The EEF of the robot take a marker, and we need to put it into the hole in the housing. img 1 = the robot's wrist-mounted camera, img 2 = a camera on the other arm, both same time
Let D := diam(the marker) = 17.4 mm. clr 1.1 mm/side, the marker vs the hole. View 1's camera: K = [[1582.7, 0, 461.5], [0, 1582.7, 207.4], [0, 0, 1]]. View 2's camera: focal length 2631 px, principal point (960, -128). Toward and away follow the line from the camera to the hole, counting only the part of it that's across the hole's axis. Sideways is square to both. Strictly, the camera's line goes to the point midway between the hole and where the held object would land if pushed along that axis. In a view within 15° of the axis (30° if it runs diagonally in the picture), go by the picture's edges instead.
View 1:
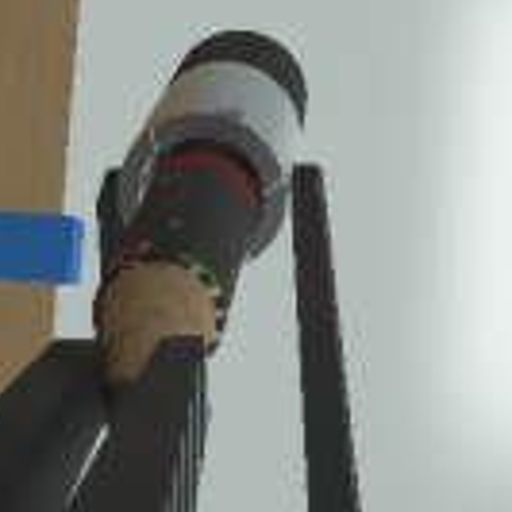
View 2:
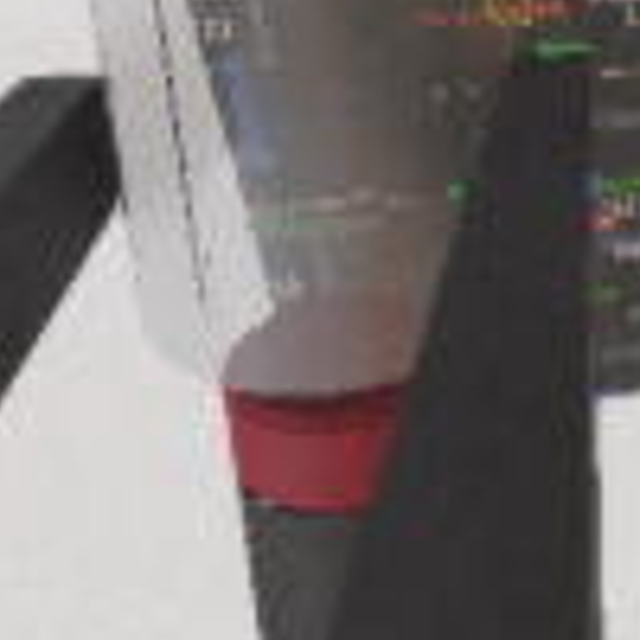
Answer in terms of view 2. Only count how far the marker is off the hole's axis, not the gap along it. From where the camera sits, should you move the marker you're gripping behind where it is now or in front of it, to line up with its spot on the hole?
In front

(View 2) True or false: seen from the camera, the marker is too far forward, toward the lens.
False
